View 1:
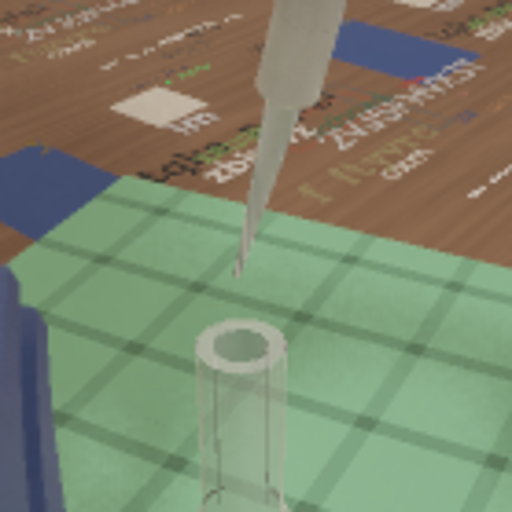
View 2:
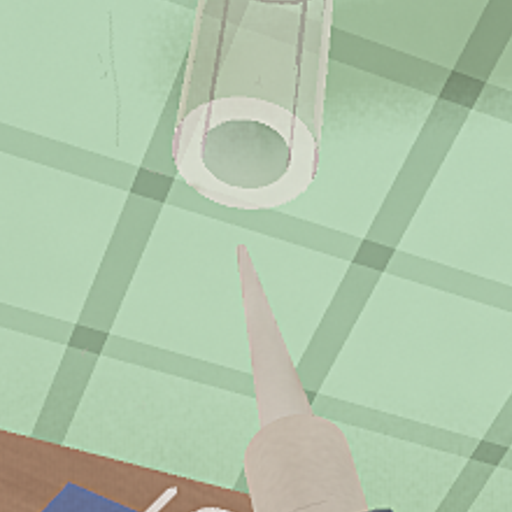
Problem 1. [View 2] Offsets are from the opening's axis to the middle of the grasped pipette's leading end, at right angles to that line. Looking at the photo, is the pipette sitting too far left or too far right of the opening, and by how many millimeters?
Too far right, 1 mm
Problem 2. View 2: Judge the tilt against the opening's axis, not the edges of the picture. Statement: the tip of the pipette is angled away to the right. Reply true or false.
false
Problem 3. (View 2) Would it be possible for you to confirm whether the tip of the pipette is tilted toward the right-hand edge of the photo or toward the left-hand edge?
It is tilted toward the left-hand edge.
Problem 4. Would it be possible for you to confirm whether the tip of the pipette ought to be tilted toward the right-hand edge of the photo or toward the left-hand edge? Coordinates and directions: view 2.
It ought to be tilted toward the right-hand edge.
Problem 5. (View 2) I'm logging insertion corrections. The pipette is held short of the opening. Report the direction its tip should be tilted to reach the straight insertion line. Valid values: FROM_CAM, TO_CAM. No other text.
TO_CAM
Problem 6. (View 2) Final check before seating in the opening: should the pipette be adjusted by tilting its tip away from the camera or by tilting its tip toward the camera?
It should be adjusted by tilting its tip 15.3° toward the camera.
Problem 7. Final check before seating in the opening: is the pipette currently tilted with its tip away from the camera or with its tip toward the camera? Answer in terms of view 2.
It is tilted with its tip 15.3° away from the camera.
